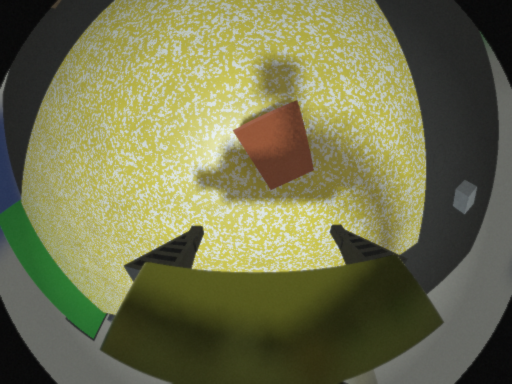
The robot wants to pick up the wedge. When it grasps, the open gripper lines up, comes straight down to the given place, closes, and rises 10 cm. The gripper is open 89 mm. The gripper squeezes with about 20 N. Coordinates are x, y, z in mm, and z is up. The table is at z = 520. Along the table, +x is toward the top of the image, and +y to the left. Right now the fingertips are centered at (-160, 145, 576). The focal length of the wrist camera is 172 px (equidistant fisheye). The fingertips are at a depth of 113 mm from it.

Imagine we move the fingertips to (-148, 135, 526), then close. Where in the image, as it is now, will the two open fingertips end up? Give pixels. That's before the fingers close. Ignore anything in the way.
(226, 186) and (321, 187)

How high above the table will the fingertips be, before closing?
6 mm

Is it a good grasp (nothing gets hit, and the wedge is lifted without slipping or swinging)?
No

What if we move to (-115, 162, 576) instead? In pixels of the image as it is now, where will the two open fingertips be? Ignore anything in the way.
(168, 166) and (317, 165)

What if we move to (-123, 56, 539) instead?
(320, 163) and (395, 169)
